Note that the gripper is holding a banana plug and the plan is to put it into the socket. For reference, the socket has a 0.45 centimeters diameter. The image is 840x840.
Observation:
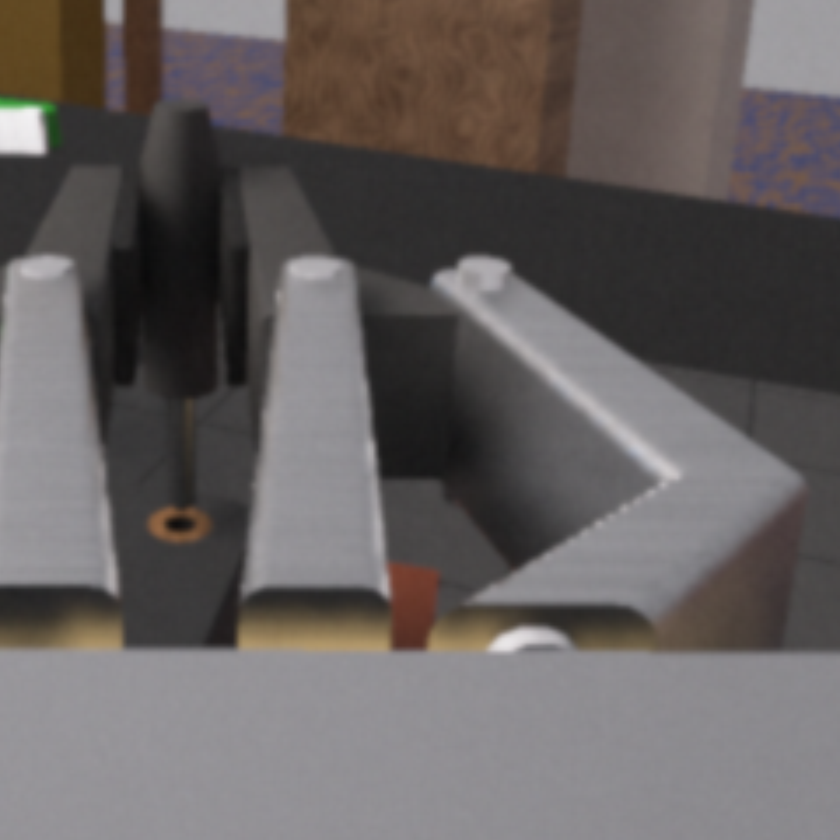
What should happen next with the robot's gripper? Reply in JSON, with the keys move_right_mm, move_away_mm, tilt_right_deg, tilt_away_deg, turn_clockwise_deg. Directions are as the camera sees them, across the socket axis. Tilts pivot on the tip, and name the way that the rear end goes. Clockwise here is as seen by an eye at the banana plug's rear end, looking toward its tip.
{"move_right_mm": -0.1, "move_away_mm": -0.1, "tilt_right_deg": 0, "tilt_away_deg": 0, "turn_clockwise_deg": 0}
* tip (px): (180, 505)
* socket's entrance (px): (180, 524)
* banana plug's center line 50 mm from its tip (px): (181, 145)
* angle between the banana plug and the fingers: 90°
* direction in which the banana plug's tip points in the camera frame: [0.00, 0.96, 0.29]
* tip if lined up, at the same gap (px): (180, 506)
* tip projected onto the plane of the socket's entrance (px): (180, 523)
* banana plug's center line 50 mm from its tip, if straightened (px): (181, 145)
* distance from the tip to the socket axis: 0.1 mm
